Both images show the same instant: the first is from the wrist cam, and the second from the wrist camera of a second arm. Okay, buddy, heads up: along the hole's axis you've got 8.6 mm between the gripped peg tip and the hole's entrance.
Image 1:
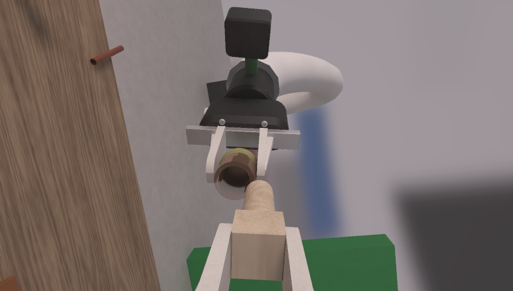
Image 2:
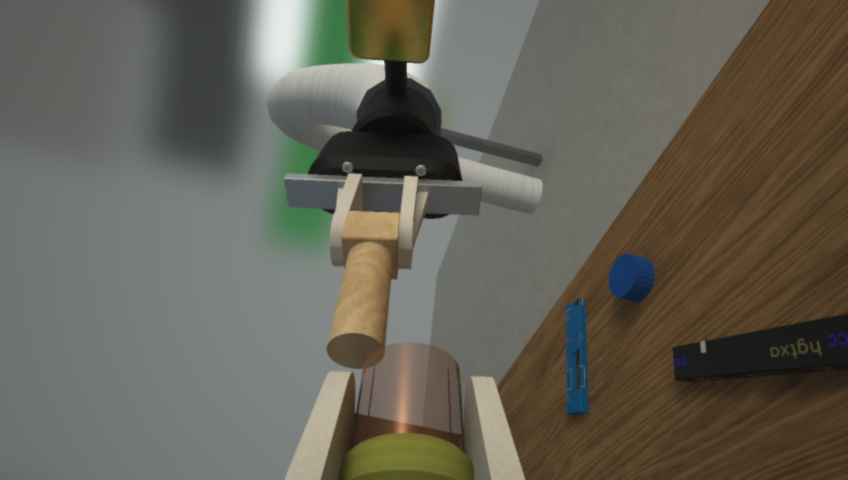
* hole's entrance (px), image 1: (234, 181)
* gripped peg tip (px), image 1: (259, 193)
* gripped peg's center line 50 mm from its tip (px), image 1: (257, 245)
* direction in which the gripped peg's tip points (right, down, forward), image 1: [0.02, -0.21, 0.98]
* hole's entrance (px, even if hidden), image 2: (411, 373)
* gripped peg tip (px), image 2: (355, 351)
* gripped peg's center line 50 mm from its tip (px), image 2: (373, 242)
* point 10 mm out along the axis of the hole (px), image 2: (412, 342)
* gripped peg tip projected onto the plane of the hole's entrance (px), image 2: (350, 378)
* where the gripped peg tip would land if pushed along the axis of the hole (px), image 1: (259, 187)

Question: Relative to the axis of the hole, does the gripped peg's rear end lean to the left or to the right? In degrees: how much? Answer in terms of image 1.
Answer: right, 1°

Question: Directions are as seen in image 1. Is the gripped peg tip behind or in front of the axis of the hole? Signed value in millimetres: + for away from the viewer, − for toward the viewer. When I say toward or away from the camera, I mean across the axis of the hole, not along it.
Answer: +0.8

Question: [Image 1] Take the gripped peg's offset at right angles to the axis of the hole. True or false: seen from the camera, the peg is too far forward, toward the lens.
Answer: False

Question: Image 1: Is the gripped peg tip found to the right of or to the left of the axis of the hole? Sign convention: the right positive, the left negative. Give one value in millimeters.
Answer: +16.1

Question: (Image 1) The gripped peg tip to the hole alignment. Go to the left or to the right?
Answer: left
